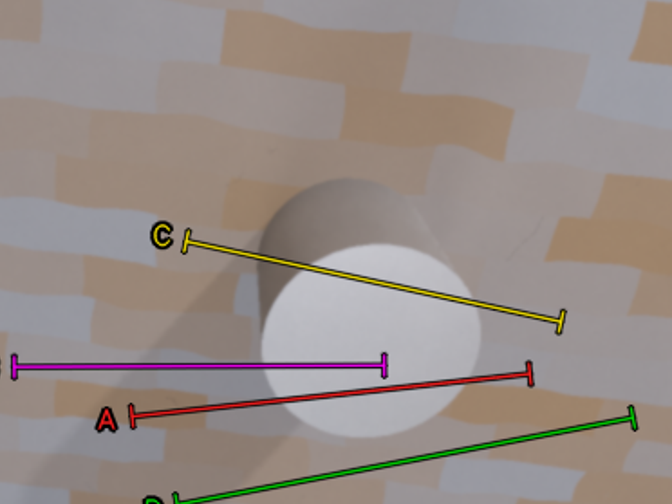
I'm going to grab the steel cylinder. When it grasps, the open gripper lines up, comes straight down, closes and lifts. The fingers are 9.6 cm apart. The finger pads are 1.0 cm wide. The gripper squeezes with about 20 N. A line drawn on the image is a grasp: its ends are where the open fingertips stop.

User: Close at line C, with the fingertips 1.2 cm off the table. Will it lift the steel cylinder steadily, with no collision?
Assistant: Yes.
